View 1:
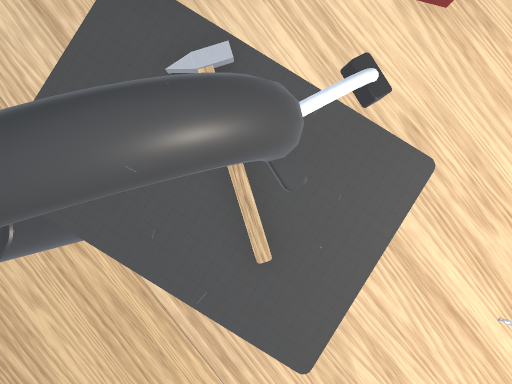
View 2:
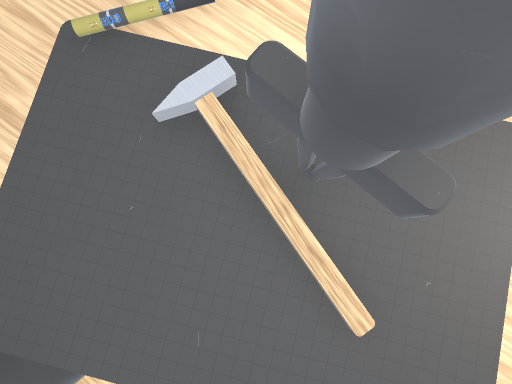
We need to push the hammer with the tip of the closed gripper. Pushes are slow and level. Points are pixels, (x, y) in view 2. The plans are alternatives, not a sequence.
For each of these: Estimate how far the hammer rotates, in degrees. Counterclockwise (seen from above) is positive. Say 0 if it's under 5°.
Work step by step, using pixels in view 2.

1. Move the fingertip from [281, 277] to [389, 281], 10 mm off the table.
Center of mass: [213, 108]
Looking along the push, its line passes 153 mm right of the center of mass.
Pushing on the right turns it counterclockwise.
Answer: 13

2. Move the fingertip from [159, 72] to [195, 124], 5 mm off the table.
Center of mass: [213, 108]
Looking along the push, its line passes 22 mm right of the center of mass.
Pushing on the right turns it counterclockwise.
Answer: 22

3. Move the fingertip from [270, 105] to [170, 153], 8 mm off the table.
Center of mass: [213, 108]
Looking along the push, its line passes 21 mm left of the center of mass.
Pushing on the left turns it clockwise.
Answer: -62

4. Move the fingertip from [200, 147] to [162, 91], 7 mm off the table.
Center of mass: [213, 108]
Looking along the push, its line passes 30 mm left of the center of mass.
Pushing on the left turns it clockwise.
Answer: -31

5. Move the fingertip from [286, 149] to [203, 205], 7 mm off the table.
Center of mass: [213, 108]
Looking along the push, its line passes 71 mm left of the center of mass.
Pushing on the left turns it clockwise.
Answer: -41

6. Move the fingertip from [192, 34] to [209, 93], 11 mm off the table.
Center of mass: [213, 108]
Looking along the push, its line passes 1 mm left of the center of mass.
That leaves almost no lever to turn it.
Answer: 0

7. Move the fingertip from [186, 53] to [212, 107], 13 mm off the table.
Center of mass: [213, 108]
The line of the push goes through the center of mass.
That leaves almost no lever to turn it.
Answer: 0
